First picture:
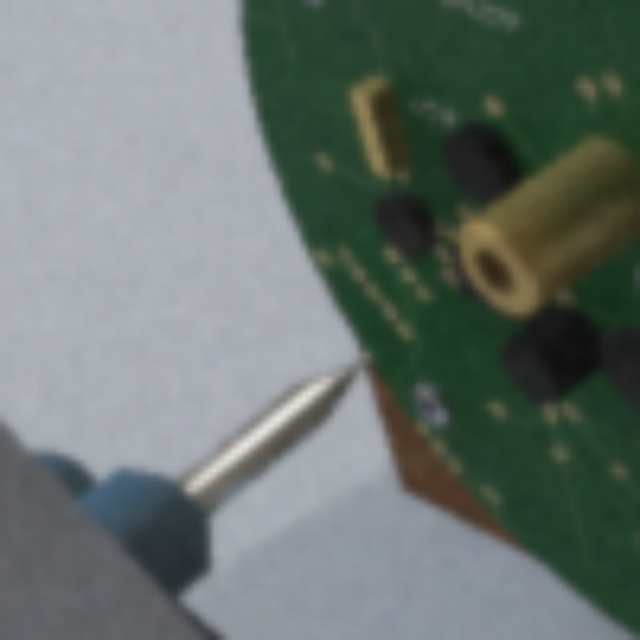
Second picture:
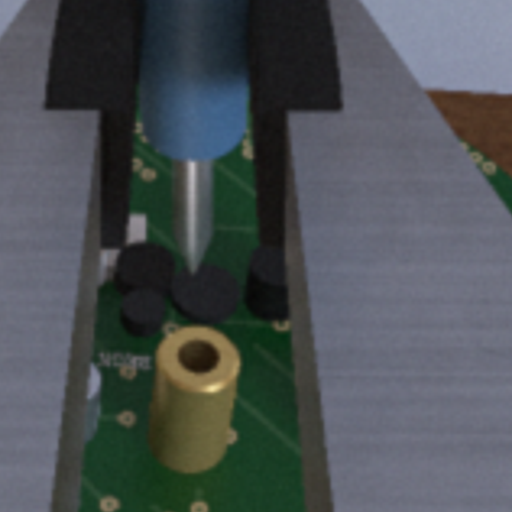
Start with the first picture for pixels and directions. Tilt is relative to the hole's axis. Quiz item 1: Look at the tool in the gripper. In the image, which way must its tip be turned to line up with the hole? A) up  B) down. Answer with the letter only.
B

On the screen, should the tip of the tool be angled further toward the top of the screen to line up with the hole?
No

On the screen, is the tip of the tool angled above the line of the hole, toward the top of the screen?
Yes

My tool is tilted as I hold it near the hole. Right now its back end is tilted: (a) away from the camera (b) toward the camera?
b

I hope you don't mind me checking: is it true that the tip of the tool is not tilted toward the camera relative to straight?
Yes

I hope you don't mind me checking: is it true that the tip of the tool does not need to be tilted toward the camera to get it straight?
No

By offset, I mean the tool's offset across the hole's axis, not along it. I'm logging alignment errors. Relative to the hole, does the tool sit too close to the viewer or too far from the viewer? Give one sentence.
It sits too close to the viewer.

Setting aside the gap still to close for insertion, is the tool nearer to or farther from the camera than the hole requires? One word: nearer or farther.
nearer

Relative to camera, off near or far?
Near
